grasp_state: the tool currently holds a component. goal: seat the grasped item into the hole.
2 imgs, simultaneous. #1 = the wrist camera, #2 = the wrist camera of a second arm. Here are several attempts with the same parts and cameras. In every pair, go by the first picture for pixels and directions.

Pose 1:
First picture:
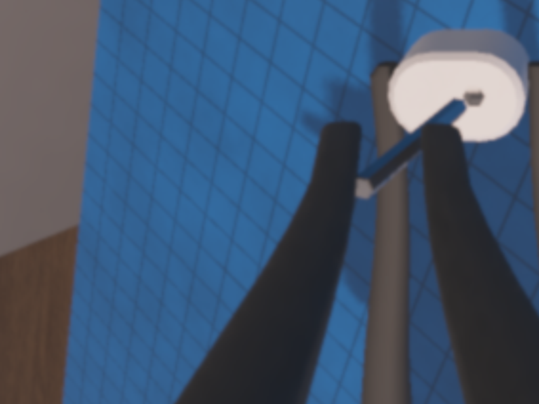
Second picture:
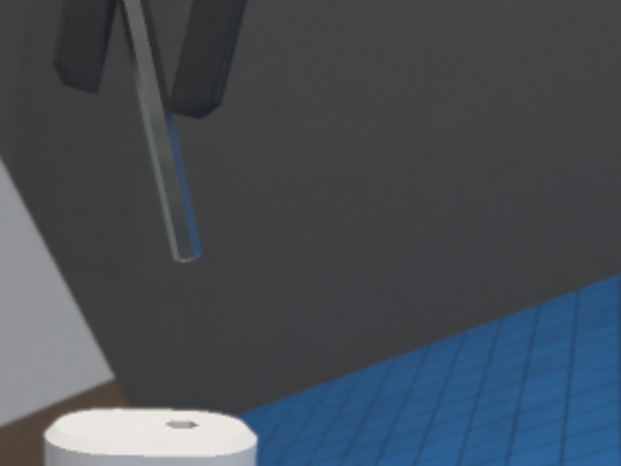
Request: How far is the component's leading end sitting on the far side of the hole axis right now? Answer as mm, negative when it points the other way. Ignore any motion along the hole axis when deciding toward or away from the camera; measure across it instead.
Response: -5
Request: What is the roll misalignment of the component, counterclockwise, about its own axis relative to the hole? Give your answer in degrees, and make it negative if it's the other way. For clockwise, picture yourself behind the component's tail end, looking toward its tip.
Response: -5
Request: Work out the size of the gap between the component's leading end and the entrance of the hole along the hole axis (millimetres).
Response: 18 mm

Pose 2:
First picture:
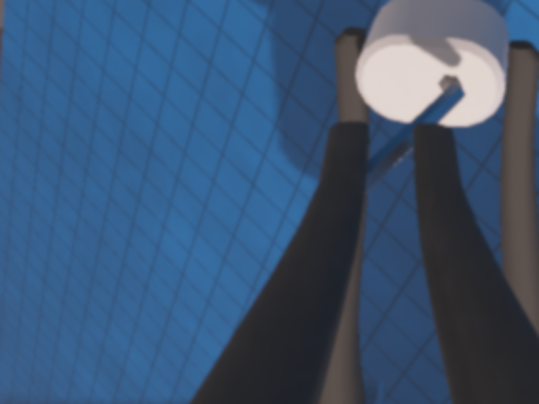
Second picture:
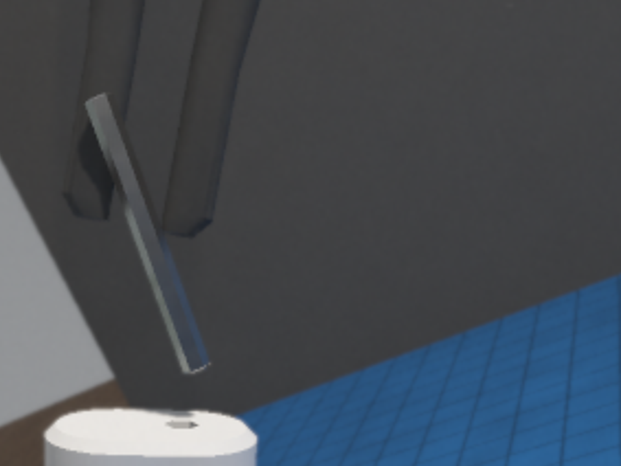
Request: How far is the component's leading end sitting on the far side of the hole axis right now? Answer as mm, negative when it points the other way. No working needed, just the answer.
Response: -3
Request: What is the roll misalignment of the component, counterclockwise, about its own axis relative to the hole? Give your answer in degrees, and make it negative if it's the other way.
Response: 1
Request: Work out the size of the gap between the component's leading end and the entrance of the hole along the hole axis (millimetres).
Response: 6 mm

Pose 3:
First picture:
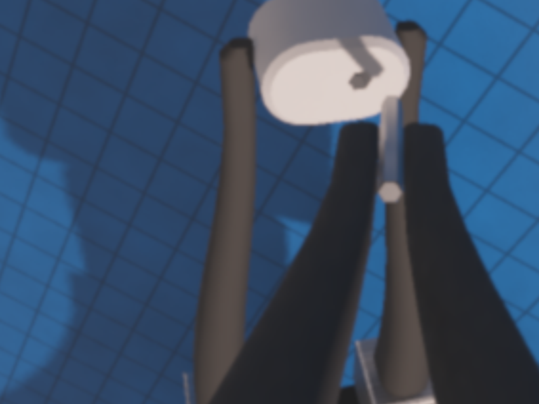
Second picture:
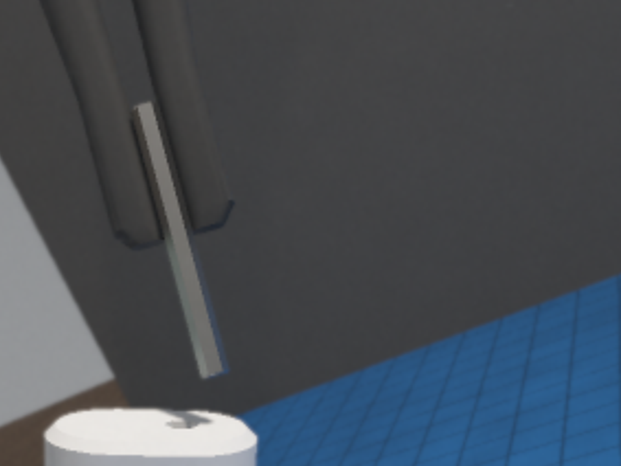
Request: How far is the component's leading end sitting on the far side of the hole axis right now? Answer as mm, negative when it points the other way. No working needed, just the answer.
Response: 2
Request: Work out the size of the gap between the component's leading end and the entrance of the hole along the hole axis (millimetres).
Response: 6 mm

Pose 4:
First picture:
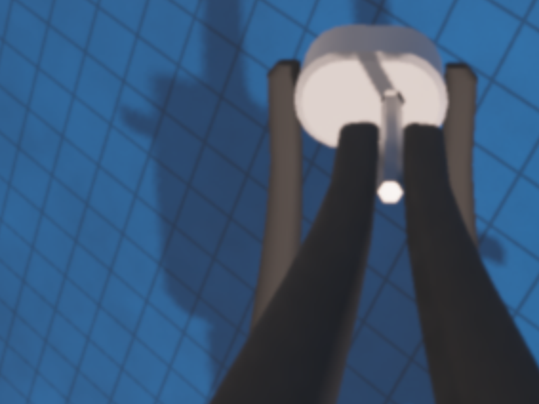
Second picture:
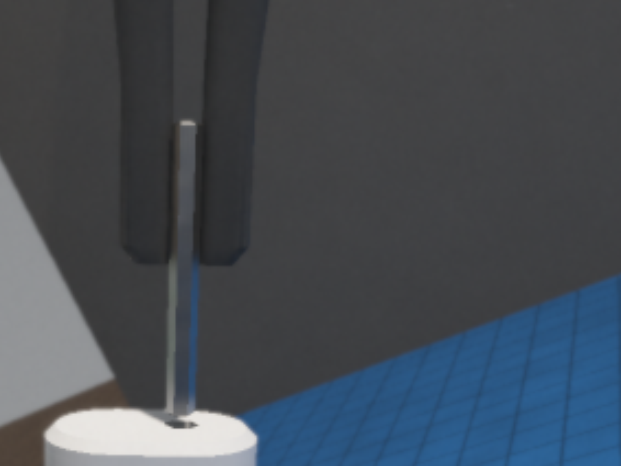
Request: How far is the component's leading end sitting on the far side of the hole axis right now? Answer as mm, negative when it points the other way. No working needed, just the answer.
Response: 0
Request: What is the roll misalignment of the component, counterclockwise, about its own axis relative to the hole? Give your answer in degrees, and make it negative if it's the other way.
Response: 0
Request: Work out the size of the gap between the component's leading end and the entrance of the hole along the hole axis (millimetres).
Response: 1 mm

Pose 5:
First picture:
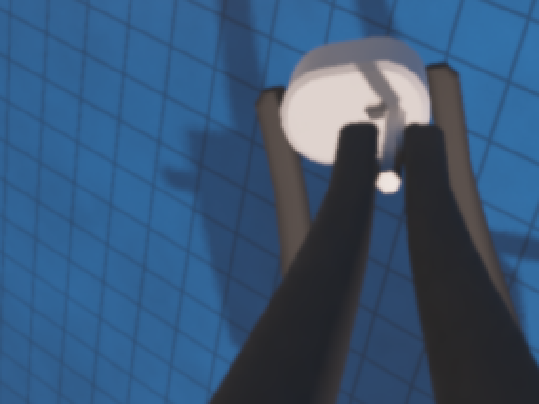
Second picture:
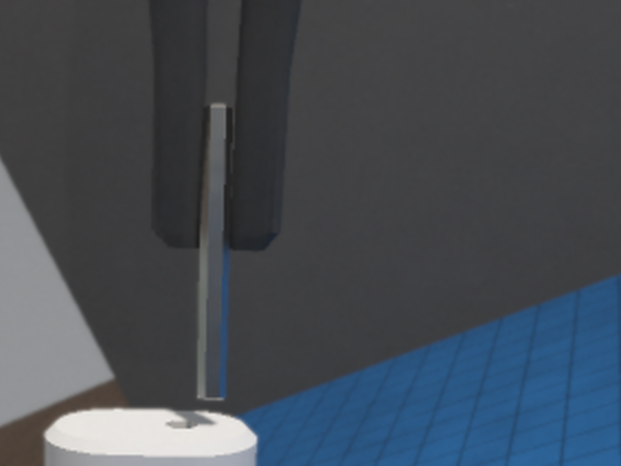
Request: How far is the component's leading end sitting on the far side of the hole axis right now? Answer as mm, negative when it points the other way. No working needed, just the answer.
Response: -1
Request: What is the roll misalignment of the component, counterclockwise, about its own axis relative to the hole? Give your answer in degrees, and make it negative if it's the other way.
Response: 0
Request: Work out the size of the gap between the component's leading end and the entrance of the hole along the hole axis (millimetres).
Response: 3 mm

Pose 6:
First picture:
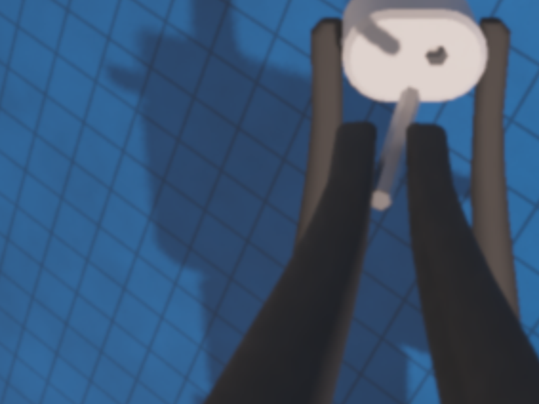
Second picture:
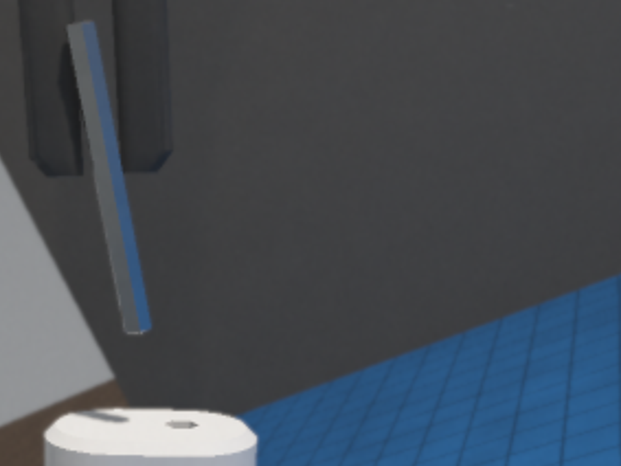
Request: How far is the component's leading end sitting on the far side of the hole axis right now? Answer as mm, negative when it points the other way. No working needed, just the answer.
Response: 1
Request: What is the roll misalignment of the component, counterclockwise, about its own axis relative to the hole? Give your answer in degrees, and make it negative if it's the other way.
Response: -18
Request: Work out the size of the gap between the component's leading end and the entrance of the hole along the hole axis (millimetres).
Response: 11 mm
